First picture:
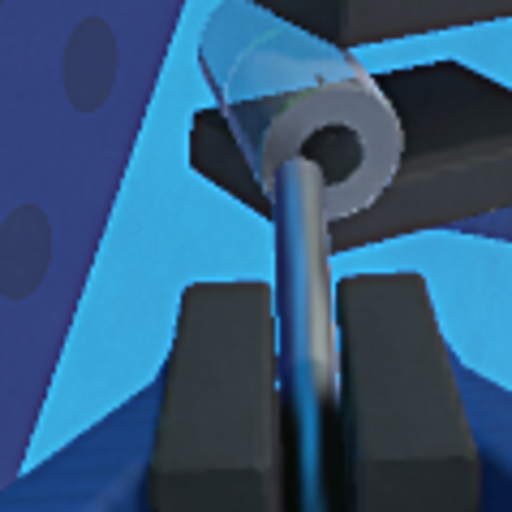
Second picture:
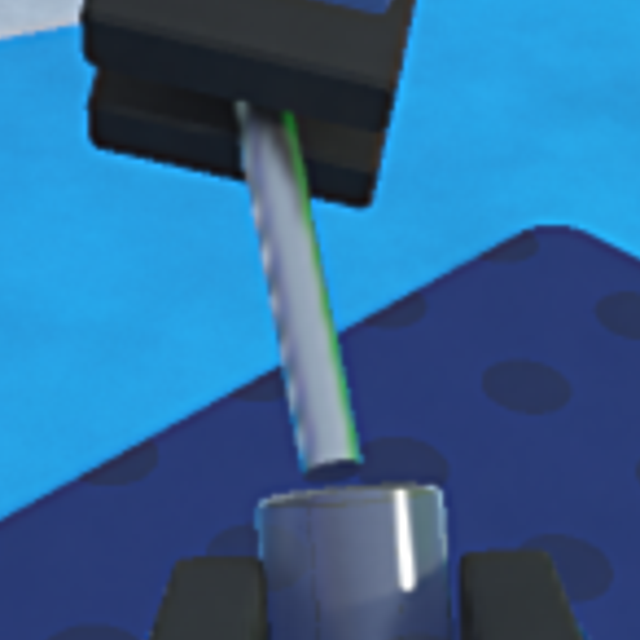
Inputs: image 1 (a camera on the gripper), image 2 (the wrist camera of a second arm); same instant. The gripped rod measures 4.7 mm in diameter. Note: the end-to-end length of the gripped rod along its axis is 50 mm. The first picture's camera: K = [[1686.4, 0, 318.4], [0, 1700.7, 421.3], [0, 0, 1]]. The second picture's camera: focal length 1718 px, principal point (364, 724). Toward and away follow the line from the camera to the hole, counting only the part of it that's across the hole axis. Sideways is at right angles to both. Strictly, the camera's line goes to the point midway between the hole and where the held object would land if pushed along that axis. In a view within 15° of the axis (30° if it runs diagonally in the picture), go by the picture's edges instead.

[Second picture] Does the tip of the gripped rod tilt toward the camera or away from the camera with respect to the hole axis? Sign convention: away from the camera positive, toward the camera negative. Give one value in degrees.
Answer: -13

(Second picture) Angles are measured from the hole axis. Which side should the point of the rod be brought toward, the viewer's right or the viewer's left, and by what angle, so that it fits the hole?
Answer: The viewer's left, 6°

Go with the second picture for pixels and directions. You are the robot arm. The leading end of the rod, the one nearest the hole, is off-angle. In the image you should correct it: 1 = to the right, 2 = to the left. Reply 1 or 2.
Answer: 2

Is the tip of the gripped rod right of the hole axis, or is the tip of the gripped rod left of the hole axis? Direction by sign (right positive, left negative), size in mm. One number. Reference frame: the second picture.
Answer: -1.0

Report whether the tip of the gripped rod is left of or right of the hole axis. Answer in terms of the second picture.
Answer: left

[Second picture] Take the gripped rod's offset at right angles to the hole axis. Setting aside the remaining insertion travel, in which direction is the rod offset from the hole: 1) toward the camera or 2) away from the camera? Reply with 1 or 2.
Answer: 2
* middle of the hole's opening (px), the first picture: (331, 155)
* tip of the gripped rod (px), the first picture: (298, 180)
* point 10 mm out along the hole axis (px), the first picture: (363, 208)
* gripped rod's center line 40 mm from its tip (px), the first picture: (314, 494)
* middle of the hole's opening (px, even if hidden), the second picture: (348, 496)
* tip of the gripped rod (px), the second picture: (332, 471)
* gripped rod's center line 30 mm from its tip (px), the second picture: (265, 121)
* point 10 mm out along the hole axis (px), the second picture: (337, 361)
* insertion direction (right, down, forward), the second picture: [0.08, 1.00, 0.02]
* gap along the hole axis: 2.4 mm
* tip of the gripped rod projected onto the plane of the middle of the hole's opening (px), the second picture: (335, 503)
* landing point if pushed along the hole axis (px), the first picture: (290, 168)
